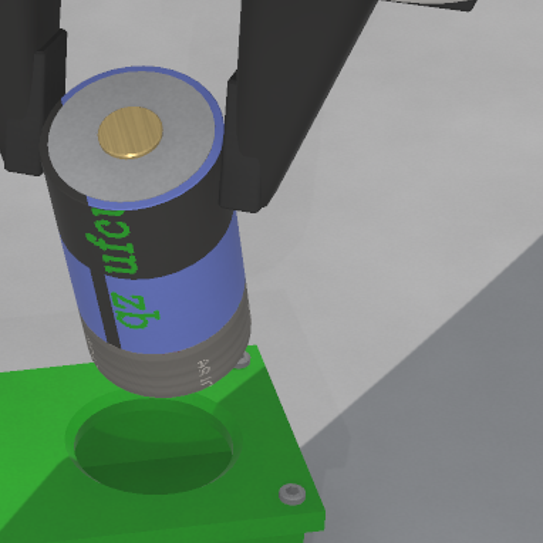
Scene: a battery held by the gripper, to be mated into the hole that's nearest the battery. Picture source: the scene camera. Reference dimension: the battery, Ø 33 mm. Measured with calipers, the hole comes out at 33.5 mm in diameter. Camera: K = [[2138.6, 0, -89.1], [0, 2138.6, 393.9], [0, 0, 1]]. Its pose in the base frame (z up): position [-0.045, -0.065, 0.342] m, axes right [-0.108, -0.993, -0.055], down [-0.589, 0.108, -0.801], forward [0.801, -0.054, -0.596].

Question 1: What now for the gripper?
Tilt the battery's rear end 7° right and 20° farther from the camera, pivoting on its tip. Shift the battery 3 mm left and 4 mm farther from the camera. Then slide it straight in.
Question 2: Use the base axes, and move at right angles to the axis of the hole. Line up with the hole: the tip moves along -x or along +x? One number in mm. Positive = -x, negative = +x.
-5
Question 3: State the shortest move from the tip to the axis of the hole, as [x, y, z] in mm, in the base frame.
[4.6, 1.8, 0.0]
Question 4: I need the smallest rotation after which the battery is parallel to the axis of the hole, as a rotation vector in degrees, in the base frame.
[11, 18, 0]
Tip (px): (168, 329)
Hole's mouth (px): (153, 438)
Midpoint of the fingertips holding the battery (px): (138, 178)
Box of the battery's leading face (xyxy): [87, 263, 250, 398]
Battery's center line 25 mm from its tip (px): (154, 255)
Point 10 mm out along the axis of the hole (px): (153, 400)
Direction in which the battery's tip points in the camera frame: [0.21, 0.54, 0.82]
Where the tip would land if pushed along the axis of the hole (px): (166, 451)
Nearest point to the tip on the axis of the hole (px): (155, 317)
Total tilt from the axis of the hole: 21°
